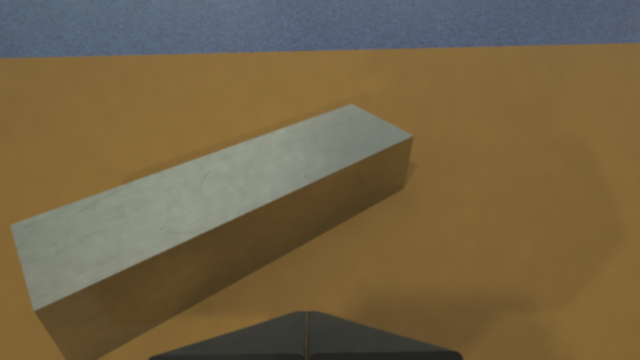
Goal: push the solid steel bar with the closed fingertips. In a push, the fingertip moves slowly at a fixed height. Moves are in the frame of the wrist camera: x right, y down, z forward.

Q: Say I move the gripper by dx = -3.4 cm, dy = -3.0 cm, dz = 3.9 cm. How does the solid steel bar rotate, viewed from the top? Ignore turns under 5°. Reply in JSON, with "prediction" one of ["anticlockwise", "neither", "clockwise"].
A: {"prediction": "clockwise"}

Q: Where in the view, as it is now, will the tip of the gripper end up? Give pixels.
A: [228, 223]

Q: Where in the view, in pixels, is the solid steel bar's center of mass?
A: [249, 202]

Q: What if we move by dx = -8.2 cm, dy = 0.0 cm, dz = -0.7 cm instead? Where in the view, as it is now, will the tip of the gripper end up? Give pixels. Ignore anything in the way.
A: [35, 337]

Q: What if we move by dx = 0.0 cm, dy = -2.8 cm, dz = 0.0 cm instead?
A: [306, 242]

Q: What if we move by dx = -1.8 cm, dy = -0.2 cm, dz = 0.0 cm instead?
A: [250, 321]
